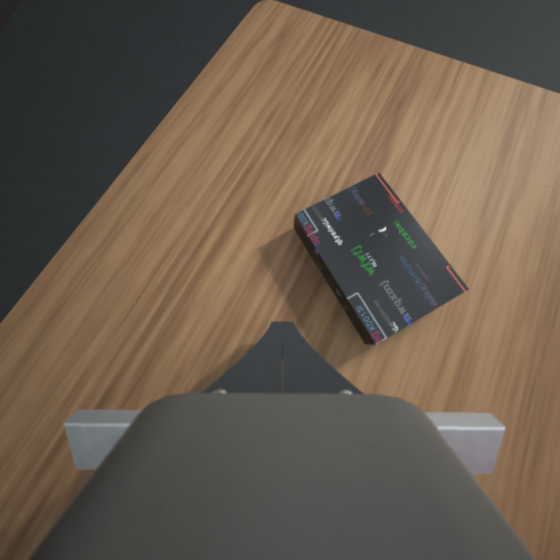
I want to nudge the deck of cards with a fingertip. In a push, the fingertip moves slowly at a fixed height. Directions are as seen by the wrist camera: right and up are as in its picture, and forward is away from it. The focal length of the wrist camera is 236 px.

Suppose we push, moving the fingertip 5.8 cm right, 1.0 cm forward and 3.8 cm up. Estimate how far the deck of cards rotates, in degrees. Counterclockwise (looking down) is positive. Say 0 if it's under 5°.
13

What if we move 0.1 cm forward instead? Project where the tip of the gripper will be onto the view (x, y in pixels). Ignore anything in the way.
(282, 332)

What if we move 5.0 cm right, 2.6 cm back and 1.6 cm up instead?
(388, 311)

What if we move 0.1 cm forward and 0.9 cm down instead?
(282, 347)
